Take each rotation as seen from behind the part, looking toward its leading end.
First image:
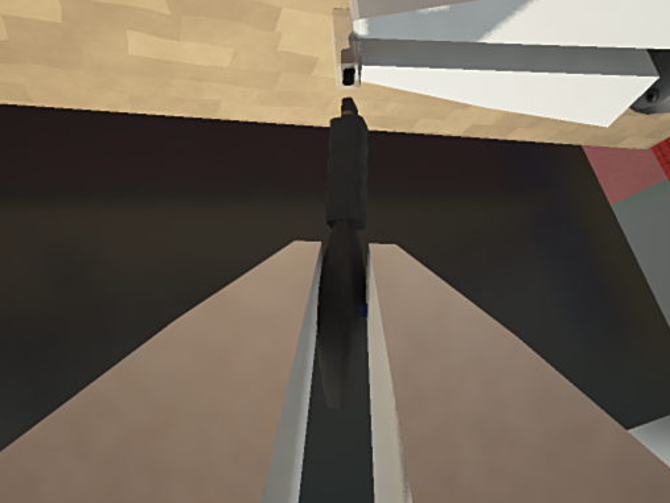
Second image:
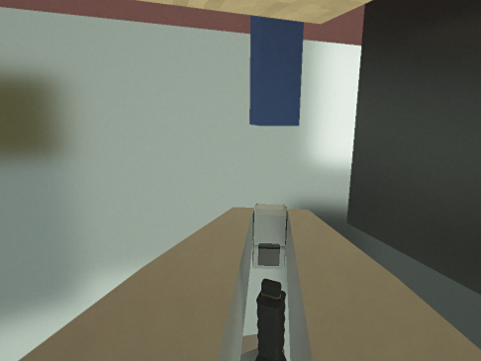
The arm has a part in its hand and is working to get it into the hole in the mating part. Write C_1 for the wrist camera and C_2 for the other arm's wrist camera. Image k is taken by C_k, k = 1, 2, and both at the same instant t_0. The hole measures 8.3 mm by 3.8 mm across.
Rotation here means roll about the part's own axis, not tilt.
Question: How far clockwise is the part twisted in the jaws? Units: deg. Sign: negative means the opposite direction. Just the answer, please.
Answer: -18
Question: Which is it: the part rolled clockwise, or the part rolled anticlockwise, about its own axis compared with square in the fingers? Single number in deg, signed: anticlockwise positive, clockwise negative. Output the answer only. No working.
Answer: 18
